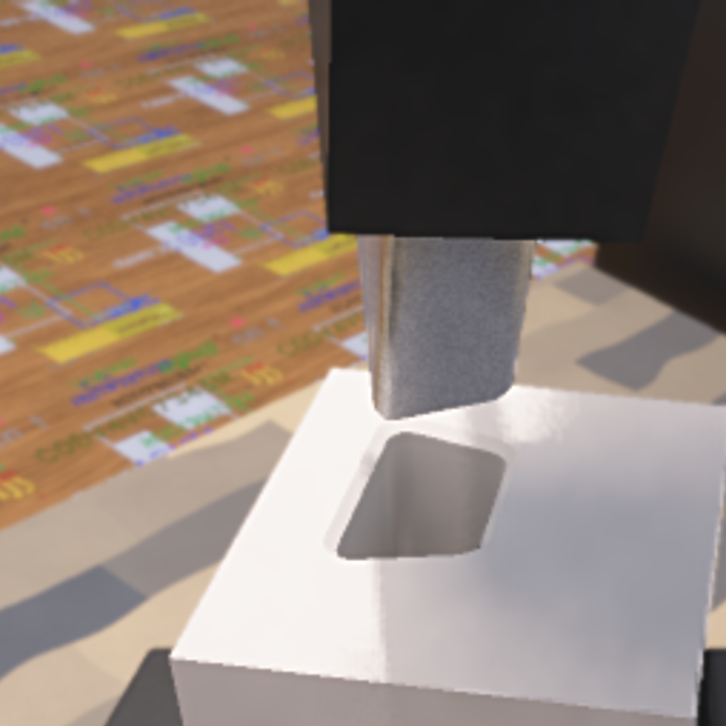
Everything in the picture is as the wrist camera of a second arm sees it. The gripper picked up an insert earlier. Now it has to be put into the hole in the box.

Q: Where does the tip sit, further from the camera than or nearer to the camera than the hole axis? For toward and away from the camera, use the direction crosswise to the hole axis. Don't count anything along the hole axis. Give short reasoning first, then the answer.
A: Tip at (433, 329), hole at (427, 488)
Gap along the axis ≈ 15.7 mm
Pushed straight in, it lands at (442, 533)
Its miss has a component of 45.7 px nearer to the camera
Scale that way ≈ 7.81 px/mm
Offset = 45.7 / 7.81 = 5.9 mm
Answer: nearer

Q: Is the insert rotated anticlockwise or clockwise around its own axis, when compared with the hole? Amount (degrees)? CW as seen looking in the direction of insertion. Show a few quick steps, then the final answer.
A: Across its tip, its midline runs from (367, 328) to (498, 330)
Matched to the hole, that would run from (369, 313) to (498, 344)
So it's rolled about 18° anticlockwise
Answer: 18 degrees anticlockwise

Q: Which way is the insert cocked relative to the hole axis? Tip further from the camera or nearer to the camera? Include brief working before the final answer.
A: If it were straight, the insert would be seen about 63° from end-on
It's seen about 48° from end-on
Its back end leans 63 - 48 = 15° nearer to the camera, so its tip points further from the camera
Answer: further

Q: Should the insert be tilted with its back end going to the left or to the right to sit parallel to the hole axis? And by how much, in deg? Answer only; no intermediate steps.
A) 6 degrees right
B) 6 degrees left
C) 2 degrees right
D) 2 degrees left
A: B

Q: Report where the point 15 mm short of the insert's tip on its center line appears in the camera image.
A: (454, 121)

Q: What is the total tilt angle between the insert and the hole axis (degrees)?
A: 17
